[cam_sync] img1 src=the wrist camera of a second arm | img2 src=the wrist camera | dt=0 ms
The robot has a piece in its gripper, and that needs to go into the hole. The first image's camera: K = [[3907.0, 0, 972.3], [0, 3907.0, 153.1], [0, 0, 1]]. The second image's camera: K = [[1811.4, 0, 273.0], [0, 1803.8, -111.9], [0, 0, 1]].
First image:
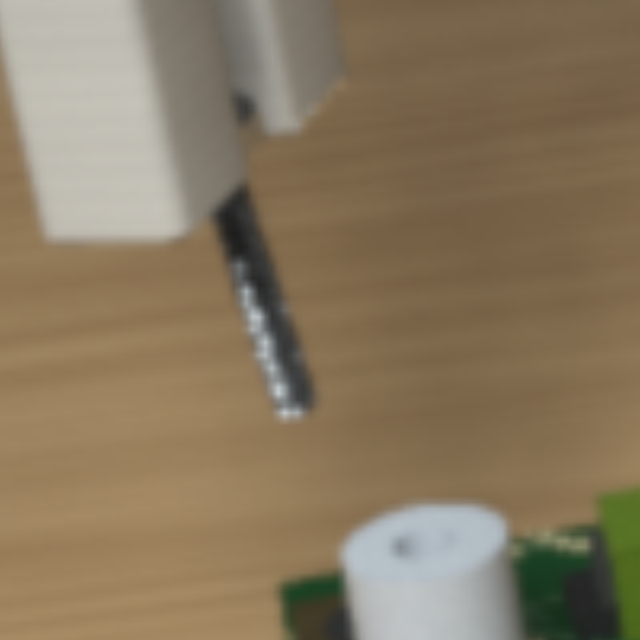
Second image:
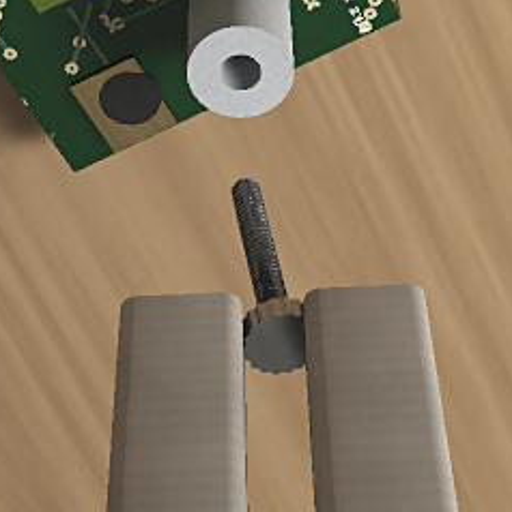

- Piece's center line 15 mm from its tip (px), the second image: [269, 291]
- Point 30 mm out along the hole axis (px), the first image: [354, 125]
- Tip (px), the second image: [245, 188]
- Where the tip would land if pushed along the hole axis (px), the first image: [321, 539]
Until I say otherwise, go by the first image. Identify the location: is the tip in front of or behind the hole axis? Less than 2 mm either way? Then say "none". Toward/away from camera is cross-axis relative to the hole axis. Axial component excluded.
Behind
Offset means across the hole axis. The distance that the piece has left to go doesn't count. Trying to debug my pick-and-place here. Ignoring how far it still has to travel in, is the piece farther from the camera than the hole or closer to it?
Farther
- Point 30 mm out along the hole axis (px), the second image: [244, 253]
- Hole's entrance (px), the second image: [240, 72]
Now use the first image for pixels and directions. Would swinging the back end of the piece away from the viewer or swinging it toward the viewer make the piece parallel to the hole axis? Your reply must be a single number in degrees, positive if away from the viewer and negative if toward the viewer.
5
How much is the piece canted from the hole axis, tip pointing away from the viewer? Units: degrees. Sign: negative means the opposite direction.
5
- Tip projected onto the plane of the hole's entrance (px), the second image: [244, 133]
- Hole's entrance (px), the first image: [424, 543]
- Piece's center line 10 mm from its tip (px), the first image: [254, 279]
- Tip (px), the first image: [297, 407]
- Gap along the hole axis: 10 mm
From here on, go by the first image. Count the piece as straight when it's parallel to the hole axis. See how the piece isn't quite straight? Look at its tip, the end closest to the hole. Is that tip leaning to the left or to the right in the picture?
Right
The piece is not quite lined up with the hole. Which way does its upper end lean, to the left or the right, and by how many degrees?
To the left, 7°
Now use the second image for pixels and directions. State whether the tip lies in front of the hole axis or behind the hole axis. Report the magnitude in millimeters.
7 mm behind
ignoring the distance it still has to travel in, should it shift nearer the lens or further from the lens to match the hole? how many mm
nearer the lens, 7 mm
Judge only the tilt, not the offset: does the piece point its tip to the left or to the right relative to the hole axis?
Left
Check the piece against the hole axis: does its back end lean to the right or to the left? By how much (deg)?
8° right
